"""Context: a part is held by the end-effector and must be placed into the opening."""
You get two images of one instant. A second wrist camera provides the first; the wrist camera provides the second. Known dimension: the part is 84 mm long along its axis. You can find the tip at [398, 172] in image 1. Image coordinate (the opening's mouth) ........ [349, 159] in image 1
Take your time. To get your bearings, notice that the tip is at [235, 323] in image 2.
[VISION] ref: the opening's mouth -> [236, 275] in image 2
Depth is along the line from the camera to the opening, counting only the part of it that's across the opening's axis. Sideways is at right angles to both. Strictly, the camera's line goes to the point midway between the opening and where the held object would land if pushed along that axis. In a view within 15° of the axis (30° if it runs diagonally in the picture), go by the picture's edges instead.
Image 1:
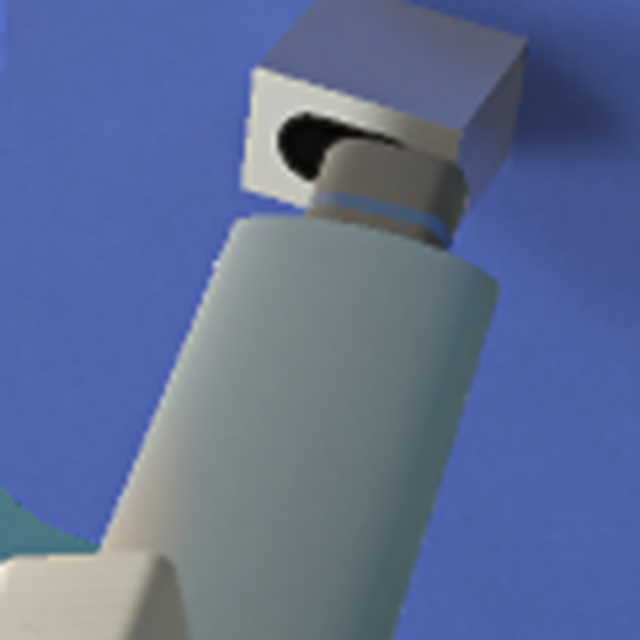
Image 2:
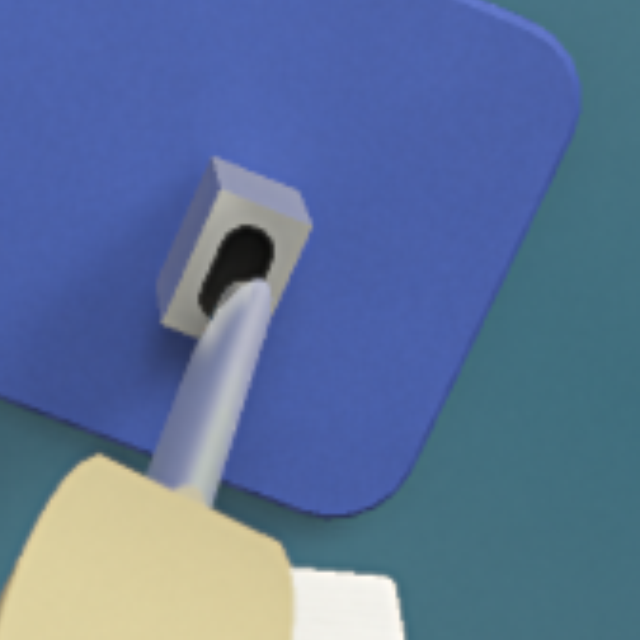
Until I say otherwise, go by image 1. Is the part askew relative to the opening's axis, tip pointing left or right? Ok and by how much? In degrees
Left, 11.7°
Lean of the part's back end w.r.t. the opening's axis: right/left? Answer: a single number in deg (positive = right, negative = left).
+11.7
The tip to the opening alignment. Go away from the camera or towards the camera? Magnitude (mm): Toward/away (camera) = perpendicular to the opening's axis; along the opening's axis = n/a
Away, 2.8 mm
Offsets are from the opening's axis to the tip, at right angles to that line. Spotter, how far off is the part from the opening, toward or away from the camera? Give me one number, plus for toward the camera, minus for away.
+2.8 mm
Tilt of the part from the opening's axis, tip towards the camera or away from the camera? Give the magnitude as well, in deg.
Towards, 4.5°
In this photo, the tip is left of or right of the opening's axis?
Right
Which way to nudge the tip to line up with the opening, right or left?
Left
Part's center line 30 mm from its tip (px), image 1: [271, 525]
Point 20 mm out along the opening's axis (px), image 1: [217, 326]
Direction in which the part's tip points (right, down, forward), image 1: [0.10, -0.65, 0.76]
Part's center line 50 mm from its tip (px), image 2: [141, 594]
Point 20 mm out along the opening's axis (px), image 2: [255, 344]
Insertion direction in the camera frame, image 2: [-0.07, -0.30, 0.95]
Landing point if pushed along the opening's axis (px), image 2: [233, 317]
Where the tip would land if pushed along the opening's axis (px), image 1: [409, 159]
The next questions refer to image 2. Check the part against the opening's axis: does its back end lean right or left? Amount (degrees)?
Left, 12.4°
